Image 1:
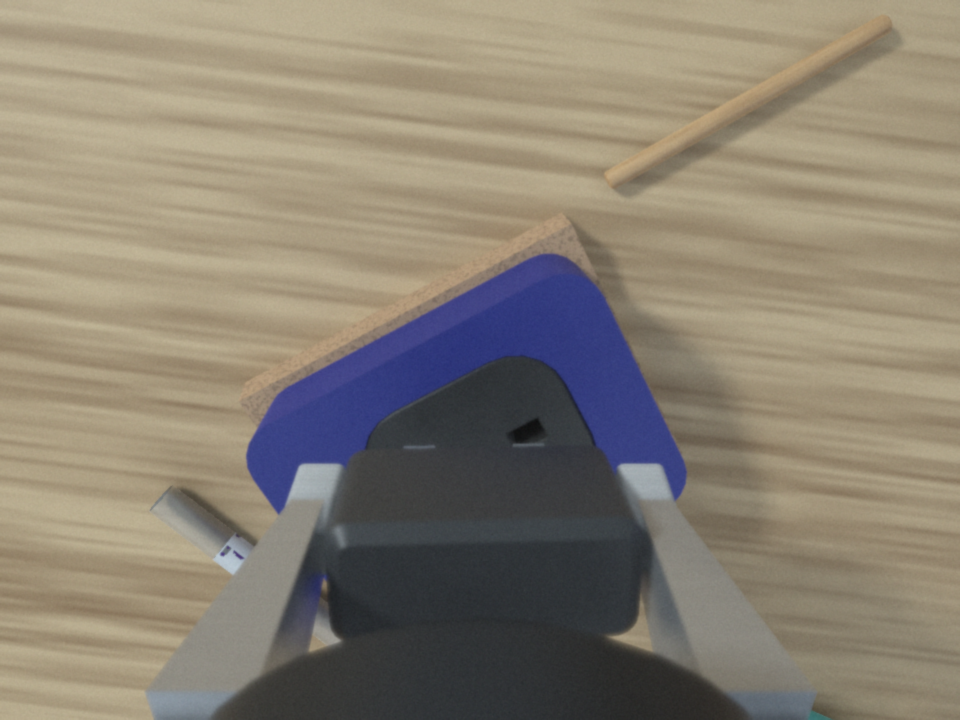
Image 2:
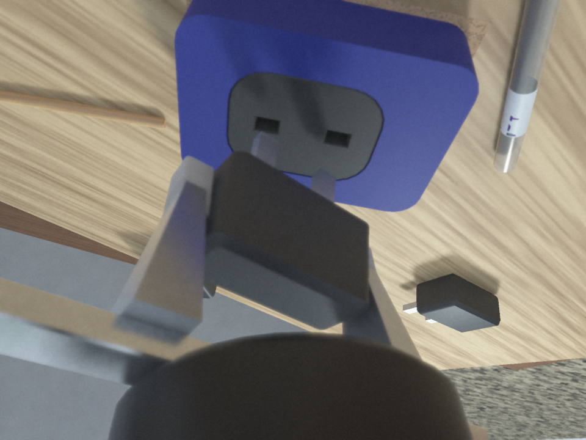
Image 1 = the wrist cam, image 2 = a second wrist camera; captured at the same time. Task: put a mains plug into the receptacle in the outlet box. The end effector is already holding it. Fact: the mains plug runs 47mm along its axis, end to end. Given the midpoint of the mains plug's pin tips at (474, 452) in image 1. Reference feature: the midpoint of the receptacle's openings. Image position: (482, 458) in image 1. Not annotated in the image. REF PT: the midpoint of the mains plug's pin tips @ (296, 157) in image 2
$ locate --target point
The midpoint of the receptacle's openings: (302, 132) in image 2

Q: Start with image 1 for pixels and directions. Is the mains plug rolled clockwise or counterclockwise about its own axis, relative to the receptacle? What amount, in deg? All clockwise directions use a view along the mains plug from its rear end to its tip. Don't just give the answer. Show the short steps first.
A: Across its tip, its midline runs from (404, 454) to (543, 451)
Matched to the receptacle, that would run from (413, 483) to (535, 421)
So it's rolled about 28° clockwise
Final answer: Clockwise, 28°
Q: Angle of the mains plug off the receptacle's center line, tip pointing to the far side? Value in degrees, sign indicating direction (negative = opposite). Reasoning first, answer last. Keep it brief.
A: If it were straight, the mains plug would be seen about 26° from end-on
It's seen about 25° from end-on
Its rear end leans 26 - 25 = 1° to the near side, so its tip points to the far side
Final answer: 1
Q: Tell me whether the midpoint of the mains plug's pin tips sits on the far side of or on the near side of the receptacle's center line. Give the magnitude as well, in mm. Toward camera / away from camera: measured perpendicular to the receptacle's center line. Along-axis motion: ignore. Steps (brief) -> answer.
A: Image 1: tip at (474, 452), receptacle at (482, 458)
Image 2: tip at (296, 157), receptacle at (302, 132)
Let g be the gap along the axis, d the offset away from image 1's camera, and s the offset to the right in image 1
s ≈ -1.5 mm
In image 1 it looks -1.4 mm out along the axis: 0.45 g + 0.9 d + 0.01 s = -1.4
In image 2 it looks 7.8 mm out along the axis: 0.65 g - 0.69 d - 0.32 s = 7.8
Solving: g = 6.3 mm, d = -4.7 mm
Final answer: Near side, 4.7 mm
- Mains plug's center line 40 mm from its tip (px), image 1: (484, 563)
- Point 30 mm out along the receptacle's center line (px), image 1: (492, 534)
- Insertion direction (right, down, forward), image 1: [-0.06, -0.32, 0.95]
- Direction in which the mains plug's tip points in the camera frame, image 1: [-0.05, -0.30, 0.95]
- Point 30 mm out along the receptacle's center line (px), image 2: (291, 206)
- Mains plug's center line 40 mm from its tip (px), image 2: (280, 269)
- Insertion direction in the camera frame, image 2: [0.10, -0.77, 0.63]
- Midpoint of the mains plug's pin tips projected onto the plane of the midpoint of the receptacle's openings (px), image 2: (298, 143)
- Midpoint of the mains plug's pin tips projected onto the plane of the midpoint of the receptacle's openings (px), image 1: (472, 439)
